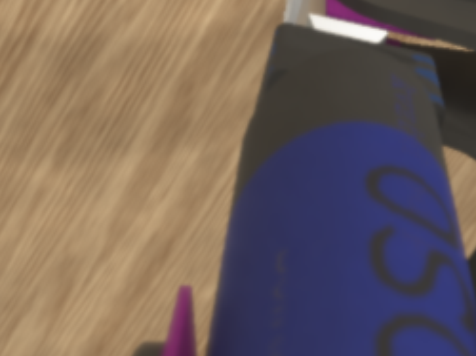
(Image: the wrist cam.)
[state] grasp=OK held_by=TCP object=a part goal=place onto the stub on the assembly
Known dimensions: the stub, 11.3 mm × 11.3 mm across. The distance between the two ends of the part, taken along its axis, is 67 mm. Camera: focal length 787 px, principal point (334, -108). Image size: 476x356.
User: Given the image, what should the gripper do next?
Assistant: It's lined up and straight, so guide it straight on.
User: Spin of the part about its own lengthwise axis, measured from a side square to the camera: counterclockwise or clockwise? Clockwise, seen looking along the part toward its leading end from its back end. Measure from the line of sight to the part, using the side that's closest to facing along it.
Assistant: Clockwise
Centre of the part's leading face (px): (337, 105)
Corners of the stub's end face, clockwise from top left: (316, 30), (376, 44), (360, 95), (301, 82)
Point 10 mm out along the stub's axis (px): (338, 105)
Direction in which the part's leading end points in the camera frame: [0.00, -0.32, 0.95]
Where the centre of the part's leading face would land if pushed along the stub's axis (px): (337, 63)
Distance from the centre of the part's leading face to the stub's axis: 0.2 mm
